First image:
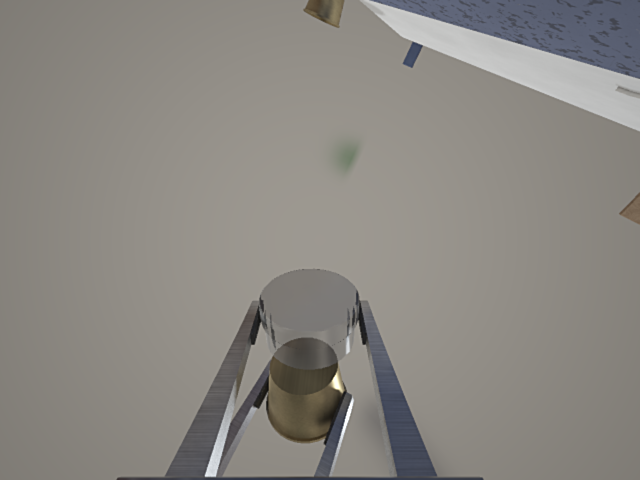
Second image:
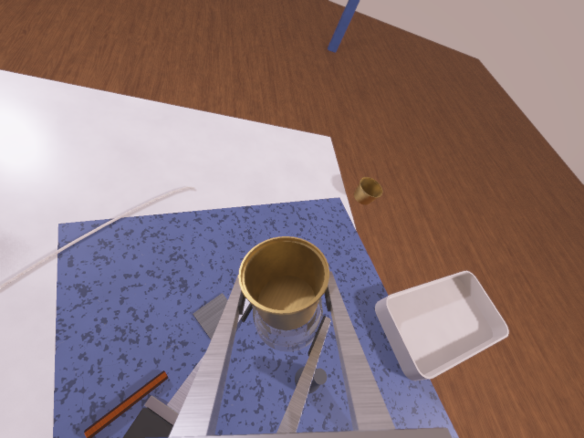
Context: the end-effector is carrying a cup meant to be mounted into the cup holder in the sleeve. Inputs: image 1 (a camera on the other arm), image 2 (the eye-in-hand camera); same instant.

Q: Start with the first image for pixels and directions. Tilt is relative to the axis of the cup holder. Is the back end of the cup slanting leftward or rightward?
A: It slants rightward.
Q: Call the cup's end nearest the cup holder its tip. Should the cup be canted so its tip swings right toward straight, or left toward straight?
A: Right
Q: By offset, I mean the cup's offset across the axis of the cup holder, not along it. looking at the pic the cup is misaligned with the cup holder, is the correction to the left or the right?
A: to the right
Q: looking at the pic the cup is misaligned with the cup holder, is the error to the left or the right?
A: to the left
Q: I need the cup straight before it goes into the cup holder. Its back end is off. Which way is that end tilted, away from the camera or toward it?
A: Away from the camera.
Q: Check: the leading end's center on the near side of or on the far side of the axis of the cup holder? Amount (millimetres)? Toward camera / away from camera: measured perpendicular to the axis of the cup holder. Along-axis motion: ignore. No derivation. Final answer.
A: near side, 6 mm
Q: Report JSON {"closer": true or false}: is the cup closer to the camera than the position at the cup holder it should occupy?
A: {"closer": true}
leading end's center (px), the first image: (303, 363)
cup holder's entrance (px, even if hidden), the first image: (310, 333)
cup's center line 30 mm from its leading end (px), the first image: (307, 396)
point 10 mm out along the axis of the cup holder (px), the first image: (310, 346)
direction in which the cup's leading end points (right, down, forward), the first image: [-0.04, -0.87, -0.50]
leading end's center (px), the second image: (286, 300)
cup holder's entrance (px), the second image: (287, 301)
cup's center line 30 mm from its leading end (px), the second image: (284, 274)
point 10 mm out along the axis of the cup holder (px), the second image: (286, 294)
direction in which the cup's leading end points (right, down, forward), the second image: [0.03, 0.70, 0.71]
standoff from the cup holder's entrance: 16 mm
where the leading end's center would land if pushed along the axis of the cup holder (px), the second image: (287, 311)
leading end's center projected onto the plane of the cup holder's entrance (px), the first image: (303, 342)
